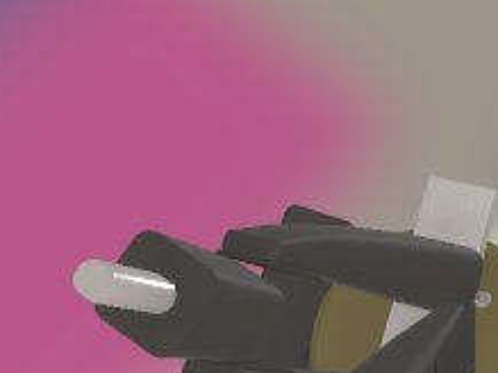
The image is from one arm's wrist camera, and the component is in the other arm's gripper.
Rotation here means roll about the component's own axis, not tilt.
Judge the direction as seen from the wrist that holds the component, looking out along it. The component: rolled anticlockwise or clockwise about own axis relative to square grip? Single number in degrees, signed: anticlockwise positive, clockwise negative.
19

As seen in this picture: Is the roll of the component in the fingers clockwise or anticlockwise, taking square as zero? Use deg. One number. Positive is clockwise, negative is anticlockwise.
19
